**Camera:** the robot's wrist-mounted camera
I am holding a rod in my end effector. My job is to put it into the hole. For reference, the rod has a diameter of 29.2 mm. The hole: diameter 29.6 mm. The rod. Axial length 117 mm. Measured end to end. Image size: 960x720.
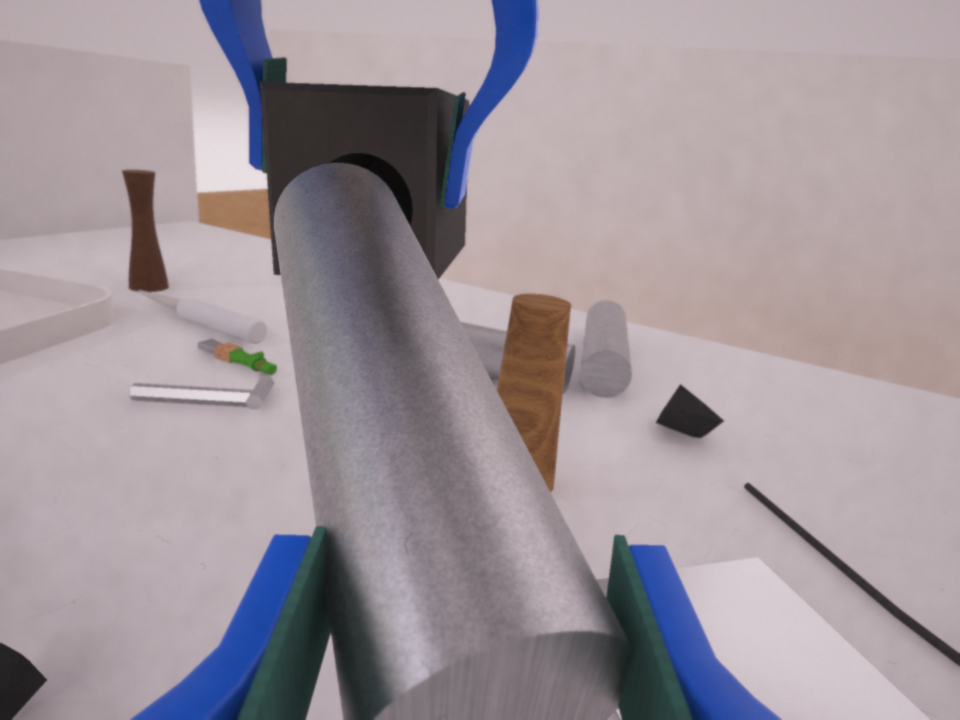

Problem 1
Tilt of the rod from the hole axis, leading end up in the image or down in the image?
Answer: up
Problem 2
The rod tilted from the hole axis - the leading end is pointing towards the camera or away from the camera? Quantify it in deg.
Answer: away, 17°
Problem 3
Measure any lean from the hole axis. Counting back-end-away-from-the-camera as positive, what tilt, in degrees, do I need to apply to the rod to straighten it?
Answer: 17 degrees
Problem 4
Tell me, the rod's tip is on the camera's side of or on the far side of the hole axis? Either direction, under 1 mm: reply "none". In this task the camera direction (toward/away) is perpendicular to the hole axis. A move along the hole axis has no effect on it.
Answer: camera's side
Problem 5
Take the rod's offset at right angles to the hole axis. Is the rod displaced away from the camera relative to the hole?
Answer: No
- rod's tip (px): (338, 224)
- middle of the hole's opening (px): (361, 207)
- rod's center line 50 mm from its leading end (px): (377, 342)
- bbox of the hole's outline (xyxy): [311, 153, 412, 258]
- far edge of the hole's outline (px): (316, 225)
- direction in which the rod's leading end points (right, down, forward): [-0.30, -0.58, 0.76]
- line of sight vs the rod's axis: 25°
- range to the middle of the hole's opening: 19.1 cm
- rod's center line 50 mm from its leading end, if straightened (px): (242, 265)
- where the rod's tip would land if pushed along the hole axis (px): (375, 208)
